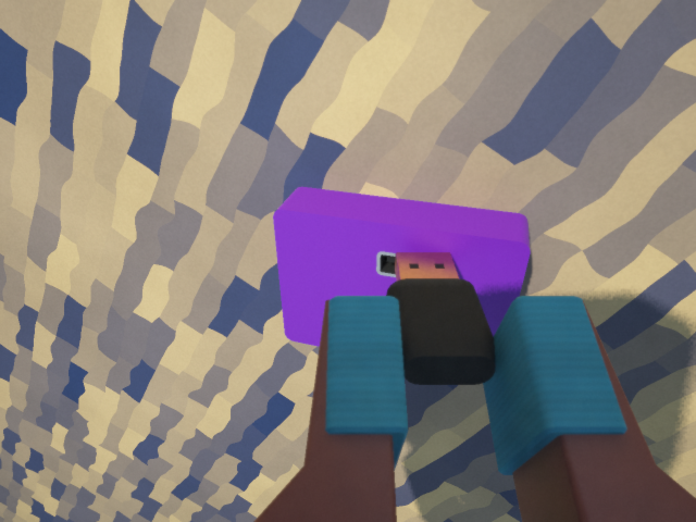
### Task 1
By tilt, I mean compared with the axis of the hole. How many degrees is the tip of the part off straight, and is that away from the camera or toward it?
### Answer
3°, away from the camera
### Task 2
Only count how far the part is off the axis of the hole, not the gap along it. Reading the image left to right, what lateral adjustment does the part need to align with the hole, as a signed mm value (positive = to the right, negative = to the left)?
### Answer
-2.9 mm
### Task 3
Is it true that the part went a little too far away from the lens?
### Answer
No
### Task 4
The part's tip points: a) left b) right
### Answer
a
